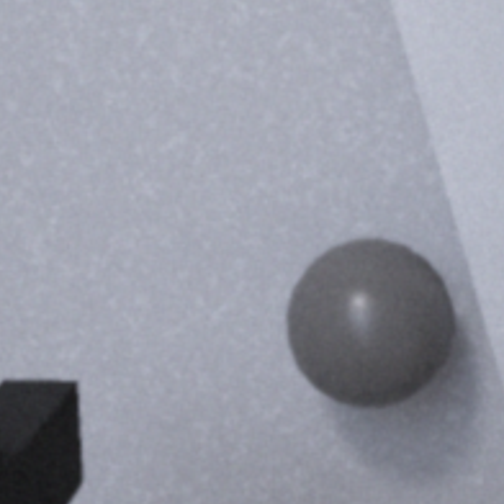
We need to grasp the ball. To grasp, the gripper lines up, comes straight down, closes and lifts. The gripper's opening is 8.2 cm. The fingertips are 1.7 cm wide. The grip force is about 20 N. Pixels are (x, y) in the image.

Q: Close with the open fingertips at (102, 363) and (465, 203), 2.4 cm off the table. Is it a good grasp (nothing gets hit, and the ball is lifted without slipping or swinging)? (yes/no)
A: no
